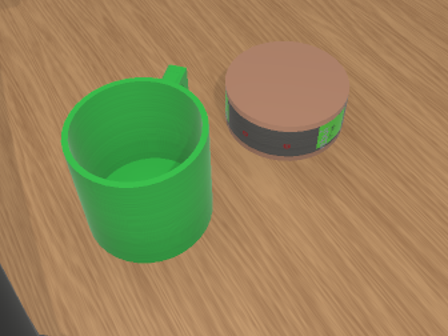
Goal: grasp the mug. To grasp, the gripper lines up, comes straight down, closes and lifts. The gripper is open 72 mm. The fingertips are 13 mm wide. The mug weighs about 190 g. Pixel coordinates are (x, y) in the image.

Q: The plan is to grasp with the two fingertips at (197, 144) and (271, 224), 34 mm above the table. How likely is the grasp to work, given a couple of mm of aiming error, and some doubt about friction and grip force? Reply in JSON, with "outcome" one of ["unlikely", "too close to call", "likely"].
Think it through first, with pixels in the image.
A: Way in: a finger hits the mug at (189, 97).
Answer: {"outcome": "unlikely"}
